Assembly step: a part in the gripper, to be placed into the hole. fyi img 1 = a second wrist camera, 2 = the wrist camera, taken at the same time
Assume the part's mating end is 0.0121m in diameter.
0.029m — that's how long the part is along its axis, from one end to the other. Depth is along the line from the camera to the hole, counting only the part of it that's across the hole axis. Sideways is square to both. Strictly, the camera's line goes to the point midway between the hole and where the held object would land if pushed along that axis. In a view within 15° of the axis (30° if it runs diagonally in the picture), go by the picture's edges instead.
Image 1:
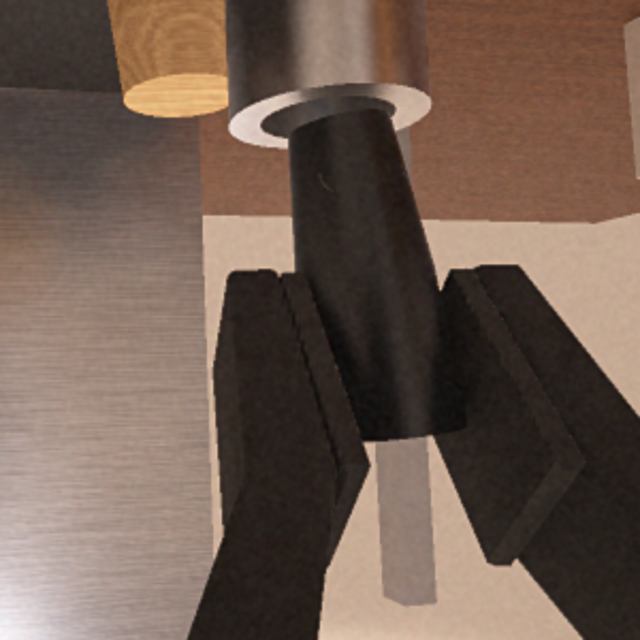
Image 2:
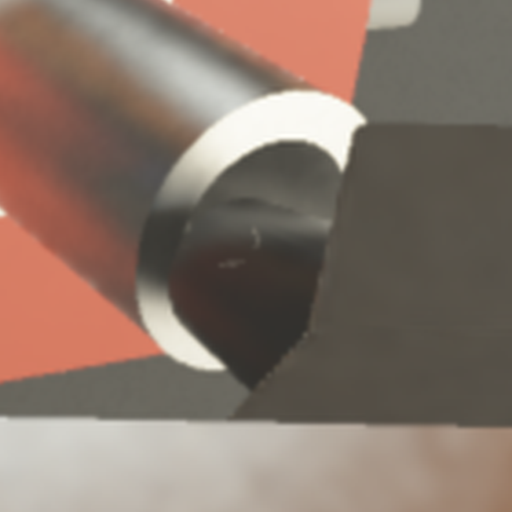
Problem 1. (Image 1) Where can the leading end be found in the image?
x=338, y=127

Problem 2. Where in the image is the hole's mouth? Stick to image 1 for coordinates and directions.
x=326, y=119

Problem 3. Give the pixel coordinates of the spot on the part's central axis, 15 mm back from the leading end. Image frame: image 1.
x=364, y=285

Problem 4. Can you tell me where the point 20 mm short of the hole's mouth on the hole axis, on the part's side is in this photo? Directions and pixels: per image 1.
x=336, y=321

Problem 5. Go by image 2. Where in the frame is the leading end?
x=234, y=270

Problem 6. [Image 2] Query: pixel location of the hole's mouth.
x=267, y=232

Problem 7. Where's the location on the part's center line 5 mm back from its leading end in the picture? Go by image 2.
x=279, y=297

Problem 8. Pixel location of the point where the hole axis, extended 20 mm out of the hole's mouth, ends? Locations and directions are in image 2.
x=470, y=376

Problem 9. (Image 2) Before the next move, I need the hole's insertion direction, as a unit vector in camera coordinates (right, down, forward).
[-0.68, -0.28, 0.68]

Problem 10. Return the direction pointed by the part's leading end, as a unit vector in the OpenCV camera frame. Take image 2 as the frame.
[-0.67, -0.18, 0.72]

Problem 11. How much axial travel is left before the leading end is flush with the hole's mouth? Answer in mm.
2 mm

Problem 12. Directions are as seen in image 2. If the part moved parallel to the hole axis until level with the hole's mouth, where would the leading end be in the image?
x=215, y=256

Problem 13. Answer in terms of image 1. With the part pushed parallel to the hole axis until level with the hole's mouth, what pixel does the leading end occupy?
x=336, y=105

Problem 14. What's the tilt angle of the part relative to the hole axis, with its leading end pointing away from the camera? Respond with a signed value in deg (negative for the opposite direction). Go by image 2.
5

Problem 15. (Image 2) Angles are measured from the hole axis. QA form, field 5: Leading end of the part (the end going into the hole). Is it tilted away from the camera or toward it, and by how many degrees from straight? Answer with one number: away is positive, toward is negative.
5°

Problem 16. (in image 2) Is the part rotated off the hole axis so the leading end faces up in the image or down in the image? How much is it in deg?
4 degrees down

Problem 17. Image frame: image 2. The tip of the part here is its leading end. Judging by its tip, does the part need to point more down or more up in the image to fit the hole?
up

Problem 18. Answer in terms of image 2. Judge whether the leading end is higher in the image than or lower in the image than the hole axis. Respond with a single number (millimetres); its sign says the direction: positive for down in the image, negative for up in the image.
3

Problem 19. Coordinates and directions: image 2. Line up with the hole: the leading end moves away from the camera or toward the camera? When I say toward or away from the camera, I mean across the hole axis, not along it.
Away

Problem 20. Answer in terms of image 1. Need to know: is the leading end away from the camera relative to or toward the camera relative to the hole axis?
Toward

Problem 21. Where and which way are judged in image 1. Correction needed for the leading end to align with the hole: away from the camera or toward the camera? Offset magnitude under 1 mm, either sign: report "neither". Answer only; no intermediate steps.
Away
